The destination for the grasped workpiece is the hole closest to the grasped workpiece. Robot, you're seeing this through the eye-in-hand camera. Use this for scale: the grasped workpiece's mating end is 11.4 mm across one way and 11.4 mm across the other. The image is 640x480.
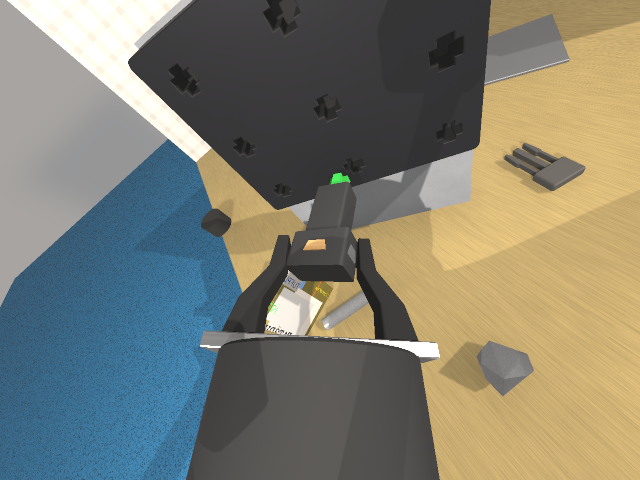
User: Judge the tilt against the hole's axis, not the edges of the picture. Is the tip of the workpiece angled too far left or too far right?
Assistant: Too far right

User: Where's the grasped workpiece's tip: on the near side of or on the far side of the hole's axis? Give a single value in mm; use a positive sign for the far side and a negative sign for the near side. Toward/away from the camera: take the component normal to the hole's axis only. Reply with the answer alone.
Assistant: +2.2

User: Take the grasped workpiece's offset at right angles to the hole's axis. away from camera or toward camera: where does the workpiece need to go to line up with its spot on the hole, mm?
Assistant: toward camera, 2.2 mm

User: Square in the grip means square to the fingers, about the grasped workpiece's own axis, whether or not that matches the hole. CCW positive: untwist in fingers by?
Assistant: -25.7°

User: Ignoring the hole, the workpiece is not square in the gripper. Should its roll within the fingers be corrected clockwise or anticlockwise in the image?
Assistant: Clockwise

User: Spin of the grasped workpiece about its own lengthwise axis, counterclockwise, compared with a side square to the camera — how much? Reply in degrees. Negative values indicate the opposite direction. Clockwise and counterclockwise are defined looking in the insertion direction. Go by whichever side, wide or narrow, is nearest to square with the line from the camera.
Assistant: +30.6

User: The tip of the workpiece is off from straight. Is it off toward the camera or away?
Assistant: away

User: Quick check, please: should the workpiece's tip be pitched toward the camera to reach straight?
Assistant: Yes

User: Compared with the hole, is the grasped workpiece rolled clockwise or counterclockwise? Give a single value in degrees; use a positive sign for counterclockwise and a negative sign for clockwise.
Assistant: -1.3

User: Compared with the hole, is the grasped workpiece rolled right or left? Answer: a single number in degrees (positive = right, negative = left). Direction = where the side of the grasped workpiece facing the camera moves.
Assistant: +1.3
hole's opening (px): (354, 165)
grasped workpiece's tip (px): (340, 179)
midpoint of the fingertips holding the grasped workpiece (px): (323, 242)
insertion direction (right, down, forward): [0.03, -0.86, 0.52]
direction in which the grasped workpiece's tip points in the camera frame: [0.21, -0.84, 0.51]
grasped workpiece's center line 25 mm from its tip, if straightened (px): (341, 211)
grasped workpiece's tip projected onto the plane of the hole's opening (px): (340, 169)
